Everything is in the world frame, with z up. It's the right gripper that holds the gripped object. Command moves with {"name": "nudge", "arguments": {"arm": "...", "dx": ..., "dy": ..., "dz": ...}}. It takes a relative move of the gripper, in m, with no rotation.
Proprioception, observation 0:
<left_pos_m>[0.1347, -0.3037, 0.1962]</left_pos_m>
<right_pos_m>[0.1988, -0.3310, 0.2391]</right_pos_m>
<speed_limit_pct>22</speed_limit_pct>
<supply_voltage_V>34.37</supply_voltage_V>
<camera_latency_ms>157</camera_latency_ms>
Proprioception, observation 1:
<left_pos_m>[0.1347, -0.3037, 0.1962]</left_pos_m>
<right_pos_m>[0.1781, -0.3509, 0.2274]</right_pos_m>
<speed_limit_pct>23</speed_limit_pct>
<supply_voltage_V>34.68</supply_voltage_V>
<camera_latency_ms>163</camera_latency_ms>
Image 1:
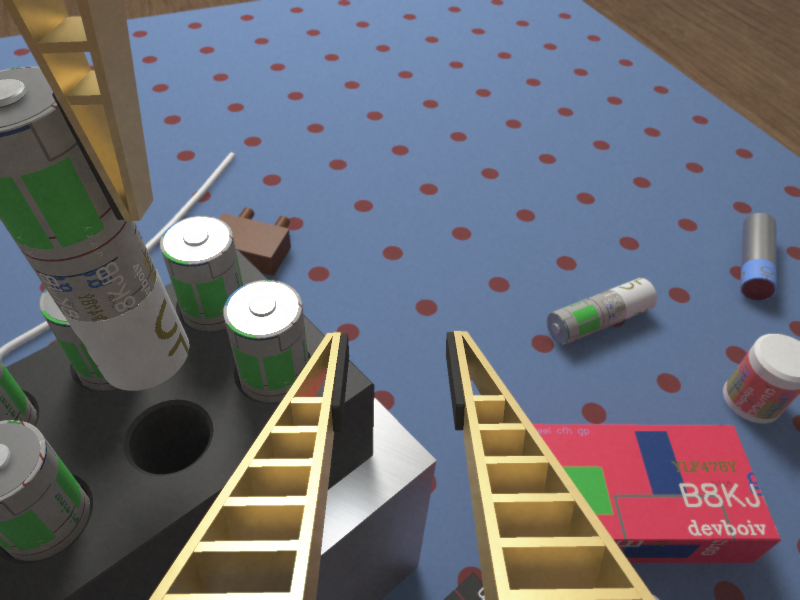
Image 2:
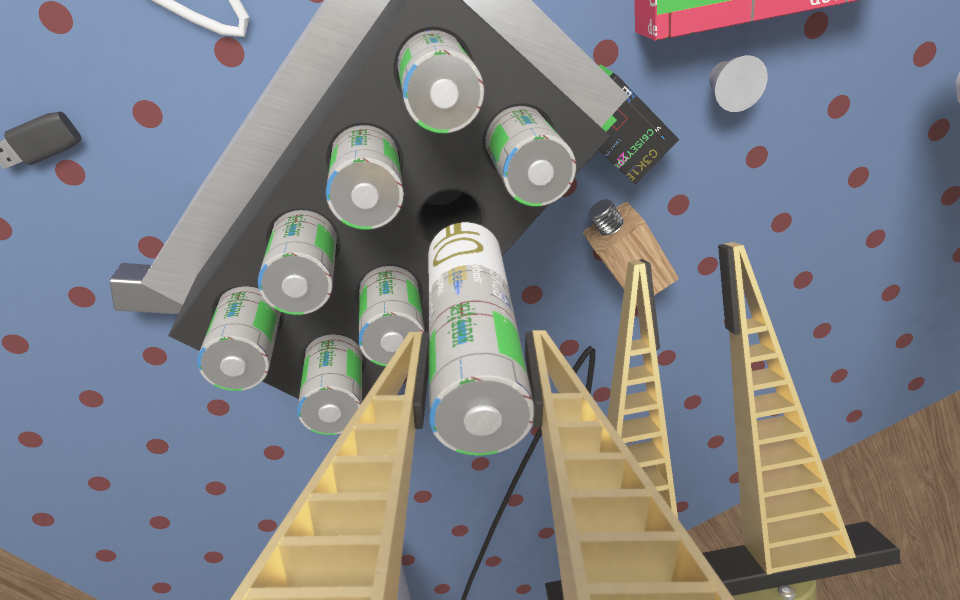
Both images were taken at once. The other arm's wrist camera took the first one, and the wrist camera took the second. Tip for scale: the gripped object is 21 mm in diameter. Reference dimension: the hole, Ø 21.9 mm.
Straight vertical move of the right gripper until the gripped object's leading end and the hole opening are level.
{"name": "nudge", "arguments": {"arm": "right", "dx": 0.0000, "dy": 0.0000, "dz": -0.0323}}
